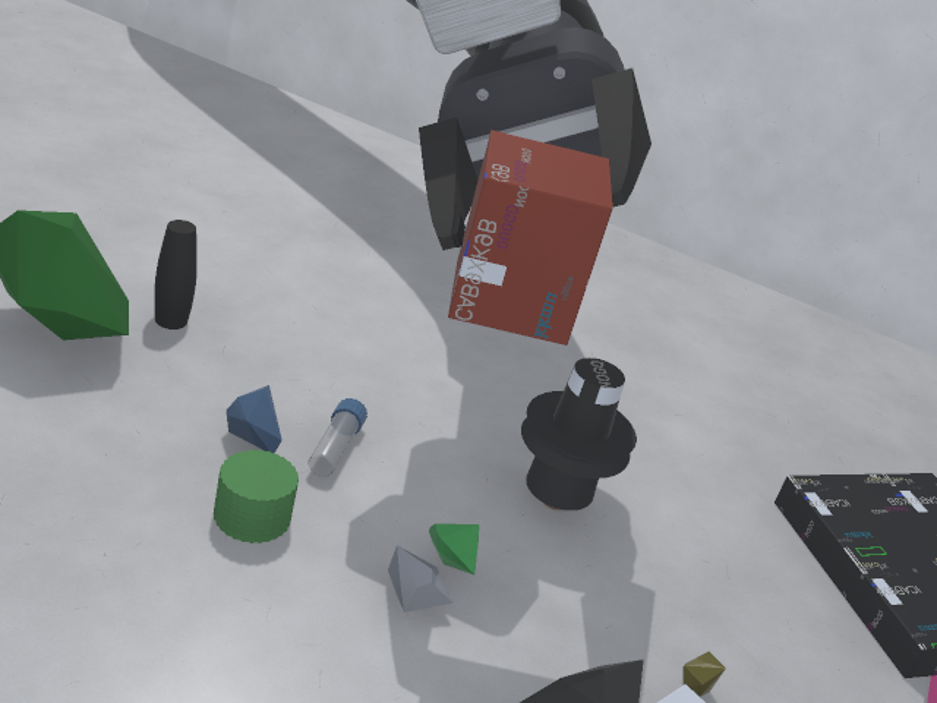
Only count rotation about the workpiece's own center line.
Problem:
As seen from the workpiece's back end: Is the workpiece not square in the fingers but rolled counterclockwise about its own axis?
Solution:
Yes
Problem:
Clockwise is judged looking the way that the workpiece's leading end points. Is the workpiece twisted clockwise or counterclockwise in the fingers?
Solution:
Counterclockwise
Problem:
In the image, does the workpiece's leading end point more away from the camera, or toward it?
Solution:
Toward
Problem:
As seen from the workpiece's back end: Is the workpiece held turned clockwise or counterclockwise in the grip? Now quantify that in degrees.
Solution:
31 degrees counterclockwise
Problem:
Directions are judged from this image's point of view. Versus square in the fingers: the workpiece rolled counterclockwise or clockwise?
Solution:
Clockwise
